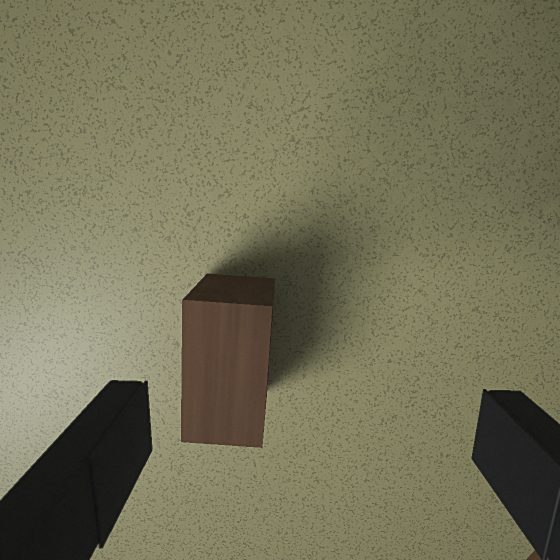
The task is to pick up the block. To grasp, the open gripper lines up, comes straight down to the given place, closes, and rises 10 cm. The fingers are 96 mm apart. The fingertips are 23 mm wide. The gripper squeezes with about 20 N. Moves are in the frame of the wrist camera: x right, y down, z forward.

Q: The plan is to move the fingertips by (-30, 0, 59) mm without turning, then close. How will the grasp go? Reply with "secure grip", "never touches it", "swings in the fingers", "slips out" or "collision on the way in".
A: secure grip

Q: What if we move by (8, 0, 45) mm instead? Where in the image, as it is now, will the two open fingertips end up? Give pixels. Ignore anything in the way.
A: (207, 376) and (437, 382)

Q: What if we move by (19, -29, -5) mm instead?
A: (210, 319) and (553, 328)

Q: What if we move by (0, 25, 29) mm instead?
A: (177, 454) and (434, 461)

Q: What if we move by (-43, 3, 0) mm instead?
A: (4, 427) and (329, 435)
